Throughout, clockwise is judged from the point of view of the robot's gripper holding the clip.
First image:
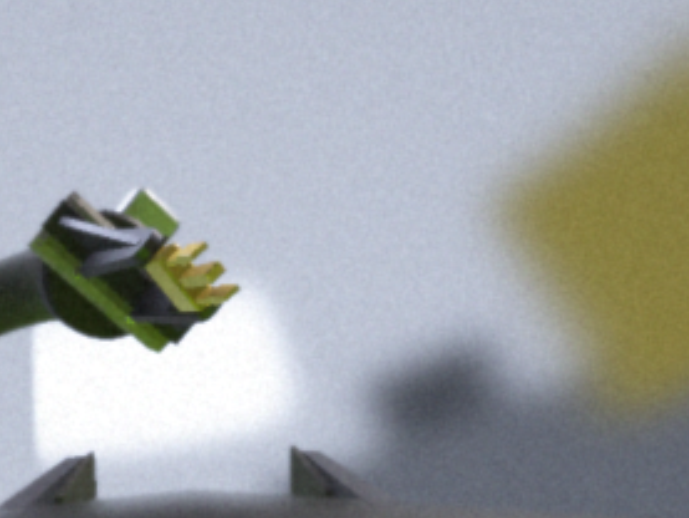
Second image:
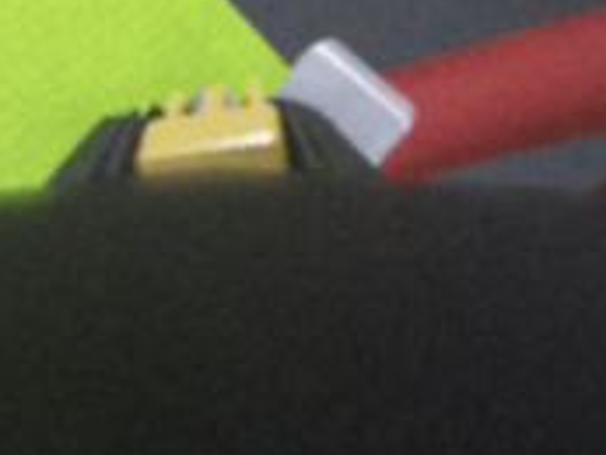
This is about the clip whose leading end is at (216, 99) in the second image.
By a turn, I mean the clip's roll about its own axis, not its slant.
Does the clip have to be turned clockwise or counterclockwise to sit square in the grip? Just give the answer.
clockwise
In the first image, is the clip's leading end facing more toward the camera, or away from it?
toward
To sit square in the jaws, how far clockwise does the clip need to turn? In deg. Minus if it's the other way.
8
